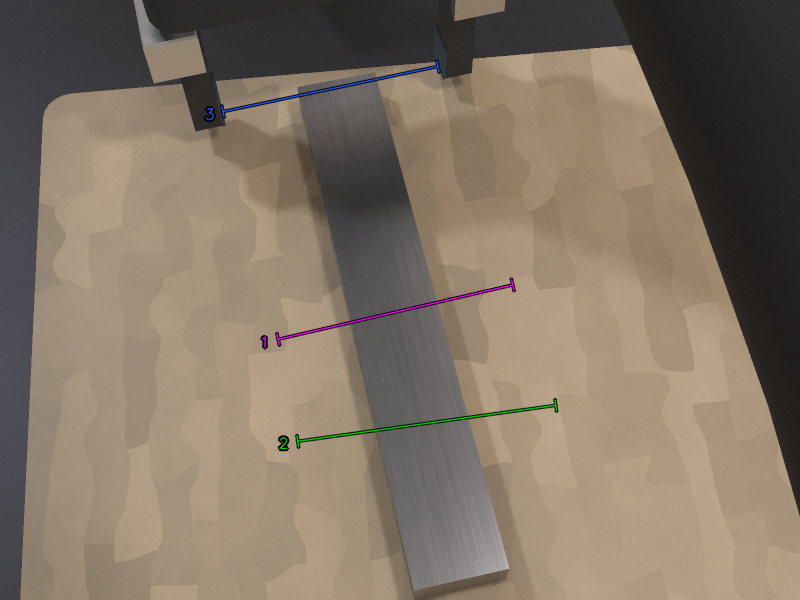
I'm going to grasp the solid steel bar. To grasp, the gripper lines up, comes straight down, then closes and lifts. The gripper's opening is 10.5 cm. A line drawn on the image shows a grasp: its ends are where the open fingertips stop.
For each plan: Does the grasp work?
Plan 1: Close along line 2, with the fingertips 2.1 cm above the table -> No
